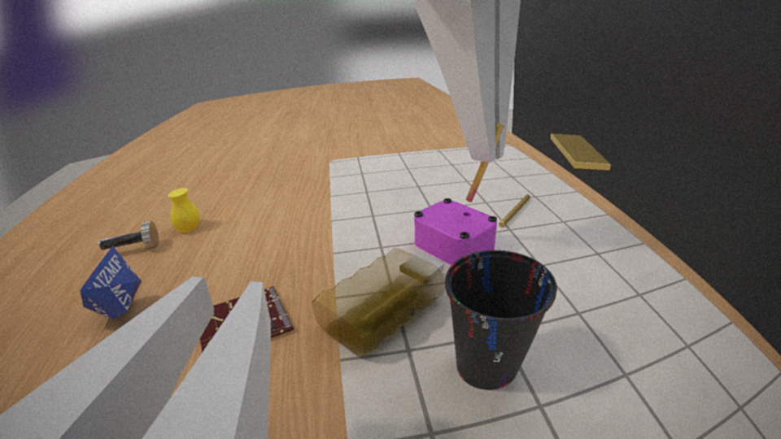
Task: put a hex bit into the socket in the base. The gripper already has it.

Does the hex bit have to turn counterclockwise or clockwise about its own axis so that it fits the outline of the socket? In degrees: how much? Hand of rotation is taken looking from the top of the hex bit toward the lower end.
Hard to tell from this view: somewhere between 32° clockwise and 24° counterclockwise. I'd look again from closer, or from another side.
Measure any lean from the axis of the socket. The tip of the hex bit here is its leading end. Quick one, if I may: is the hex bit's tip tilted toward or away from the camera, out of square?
Away
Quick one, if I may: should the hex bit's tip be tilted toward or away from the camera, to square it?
Toward
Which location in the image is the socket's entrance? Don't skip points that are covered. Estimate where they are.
[467, 213]
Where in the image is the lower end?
[469, 200]
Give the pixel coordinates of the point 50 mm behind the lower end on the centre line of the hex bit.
[493, 142]
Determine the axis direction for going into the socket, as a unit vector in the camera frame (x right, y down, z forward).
[0.05, 0.89, 0.45]
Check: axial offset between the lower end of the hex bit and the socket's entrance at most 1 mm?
no
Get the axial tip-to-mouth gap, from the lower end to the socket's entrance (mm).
10.4 mm
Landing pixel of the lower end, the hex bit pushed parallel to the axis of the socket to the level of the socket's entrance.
[468, 213]
